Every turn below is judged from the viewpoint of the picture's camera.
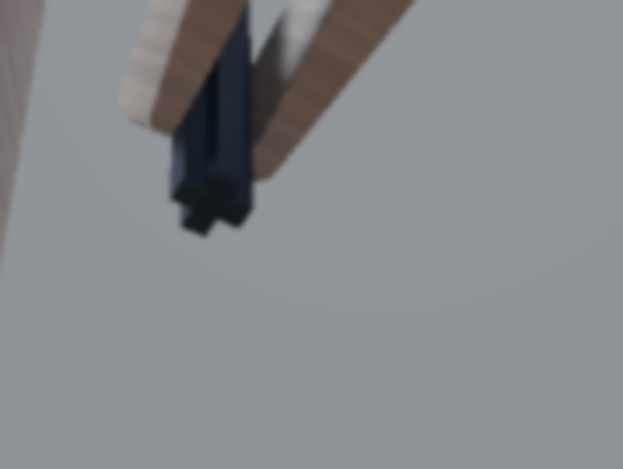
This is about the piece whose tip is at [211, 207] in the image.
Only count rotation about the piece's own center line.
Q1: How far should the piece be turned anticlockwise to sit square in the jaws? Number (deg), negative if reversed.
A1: -5
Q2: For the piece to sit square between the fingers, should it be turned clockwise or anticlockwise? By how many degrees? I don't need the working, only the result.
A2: 5° clockwise
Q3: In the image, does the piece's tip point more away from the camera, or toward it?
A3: toward
